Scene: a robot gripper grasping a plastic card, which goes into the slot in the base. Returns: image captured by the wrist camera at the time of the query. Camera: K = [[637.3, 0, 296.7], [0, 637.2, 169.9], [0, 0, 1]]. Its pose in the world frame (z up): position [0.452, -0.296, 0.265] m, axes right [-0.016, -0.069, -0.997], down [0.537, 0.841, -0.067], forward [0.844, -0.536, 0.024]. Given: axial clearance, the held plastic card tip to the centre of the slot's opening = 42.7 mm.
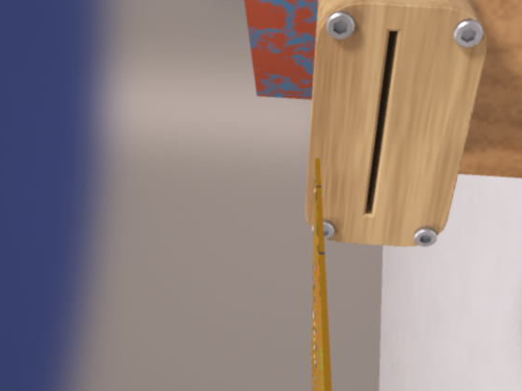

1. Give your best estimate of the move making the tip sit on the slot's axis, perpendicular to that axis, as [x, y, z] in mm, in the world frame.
[-6.4, -2.6, -14.8]
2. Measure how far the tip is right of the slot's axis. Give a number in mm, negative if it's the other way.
-15
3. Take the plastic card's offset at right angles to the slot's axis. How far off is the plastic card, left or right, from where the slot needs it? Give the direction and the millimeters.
15 mm left
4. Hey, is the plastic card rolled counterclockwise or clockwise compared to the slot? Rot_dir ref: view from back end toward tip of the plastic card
counterclockwise
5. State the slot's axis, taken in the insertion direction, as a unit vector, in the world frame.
[0.38, -0.93, 0.00]
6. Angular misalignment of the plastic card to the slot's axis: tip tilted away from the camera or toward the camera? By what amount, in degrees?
toward, 0.3°
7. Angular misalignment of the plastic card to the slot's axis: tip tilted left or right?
left
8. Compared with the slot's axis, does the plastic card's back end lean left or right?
right
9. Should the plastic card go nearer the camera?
Yes
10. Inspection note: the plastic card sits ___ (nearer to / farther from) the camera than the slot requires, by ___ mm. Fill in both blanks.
Farther from, 5 mm
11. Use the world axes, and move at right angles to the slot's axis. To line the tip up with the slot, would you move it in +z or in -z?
-z
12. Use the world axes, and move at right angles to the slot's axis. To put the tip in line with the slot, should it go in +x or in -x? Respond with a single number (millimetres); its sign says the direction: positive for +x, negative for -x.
-6
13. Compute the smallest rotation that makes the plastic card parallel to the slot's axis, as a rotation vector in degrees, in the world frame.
[3, 1, 0]
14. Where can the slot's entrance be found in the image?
[380, 132]
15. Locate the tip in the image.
[315, 264]
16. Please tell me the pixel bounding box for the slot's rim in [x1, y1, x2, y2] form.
[365, 33, 397, 214]
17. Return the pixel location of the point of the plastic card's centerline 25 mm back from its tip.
[318, 362]
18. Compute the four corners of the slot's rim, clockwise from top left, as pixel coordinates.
[389, 33], [397, 34], [372, 214], [365, 214]
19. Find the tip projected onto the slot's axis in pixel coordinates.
[390, 244]
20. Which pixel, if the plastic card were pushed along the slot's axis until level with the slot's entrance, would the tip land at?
[320, 151]
